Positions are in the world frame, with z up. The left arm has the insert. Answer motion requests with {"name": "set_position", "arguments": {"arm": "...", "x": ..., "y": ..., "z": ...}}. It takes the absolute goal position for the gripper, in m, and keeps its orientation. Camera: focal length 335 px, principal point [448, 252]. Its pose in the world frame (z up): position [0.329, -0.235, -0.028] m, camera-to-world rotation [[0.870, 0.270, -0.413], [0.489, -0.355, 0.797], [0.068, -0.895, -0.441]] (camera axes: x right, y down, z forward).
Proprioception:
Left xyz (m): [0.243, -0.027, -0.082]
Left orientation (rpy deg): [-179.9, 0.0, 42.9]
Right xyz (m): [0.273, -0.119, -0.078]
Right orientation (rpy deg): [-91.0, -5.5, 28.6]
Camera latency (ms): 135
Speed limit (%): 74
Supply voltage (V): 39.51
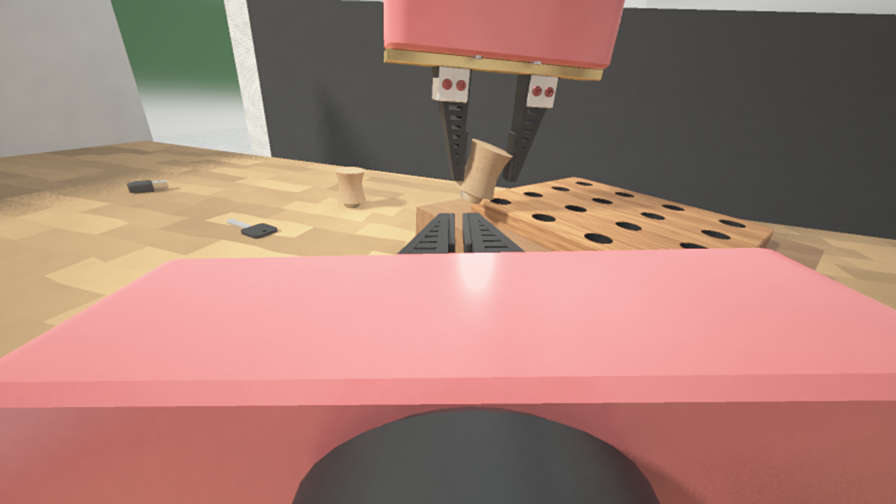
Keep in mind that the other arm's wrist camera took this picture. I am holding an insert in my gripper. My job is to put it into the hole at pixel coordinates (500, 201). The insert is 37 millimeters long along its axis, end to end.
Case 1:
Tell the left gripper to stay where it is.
{"name": "set_position", "arguments": {"arm": "left", "x": 0.243, "y": -0.027, "z": -0.082}}
